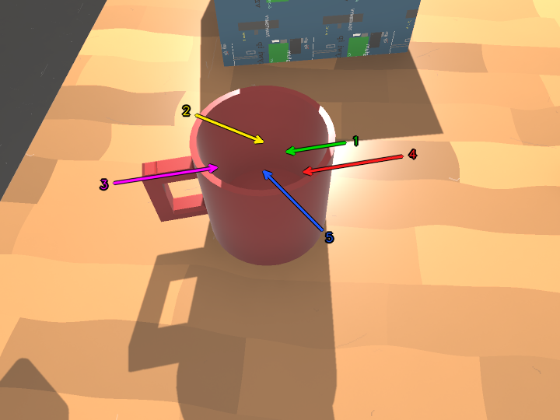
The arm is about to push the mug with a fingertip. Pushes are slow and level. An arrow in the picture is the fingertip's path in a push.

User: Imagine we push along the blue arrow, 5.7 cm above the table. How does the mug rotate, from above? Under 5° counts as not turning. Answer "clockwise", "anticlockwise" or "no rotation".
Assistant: no rotation
